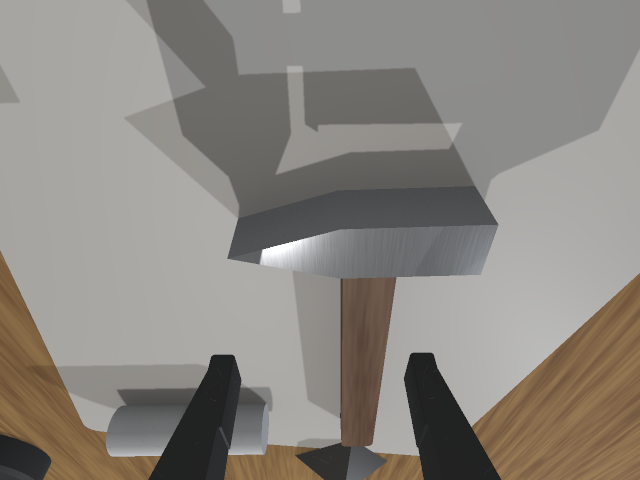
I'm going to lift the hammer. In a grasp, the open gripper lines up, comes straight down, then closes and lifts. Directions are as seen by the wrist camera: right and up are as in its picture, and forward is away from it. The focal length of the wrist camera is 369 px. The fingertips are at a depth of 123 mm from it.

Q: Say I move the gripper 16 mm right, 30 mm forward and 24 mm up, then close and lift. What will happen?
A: It's held firmly, and lifts cleanly.

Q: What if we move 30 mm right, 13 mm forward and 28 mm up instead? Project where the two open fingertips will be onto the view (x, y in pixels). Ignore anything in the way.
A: (326, 279) and (478, 278)

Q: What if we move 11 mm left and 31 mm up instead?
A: (204, 274) and (372, 272)

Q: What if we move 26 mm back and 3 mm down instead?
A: (216, 414) and (429, 412)

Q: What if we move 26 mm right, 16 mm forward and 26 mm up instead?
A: (315, 283) and (463, 281)

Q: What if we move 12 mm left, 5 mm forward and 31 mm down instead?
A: (205, 453) and (367, 451)

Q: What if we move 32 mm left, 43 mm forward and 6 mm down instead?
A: (187, 347) and (312, 345)

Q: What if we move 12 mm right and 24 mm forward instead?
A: (281, 346) and (421, 345)
